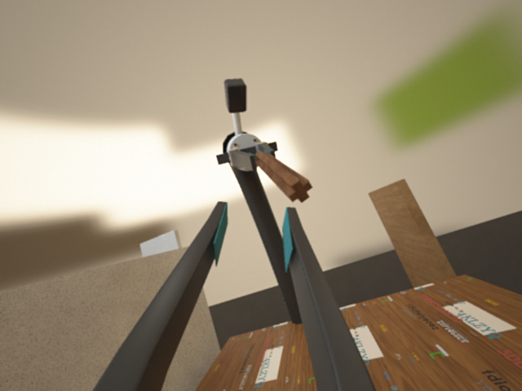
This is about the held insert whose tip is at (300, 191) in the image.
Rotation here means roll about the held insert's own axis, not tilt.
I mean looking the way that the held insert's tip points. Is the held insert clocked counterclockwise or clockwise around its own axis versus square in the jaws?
Clockwise

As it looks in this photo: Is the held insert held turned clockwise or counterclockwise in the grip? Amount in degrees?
Counterclockwise, 24°
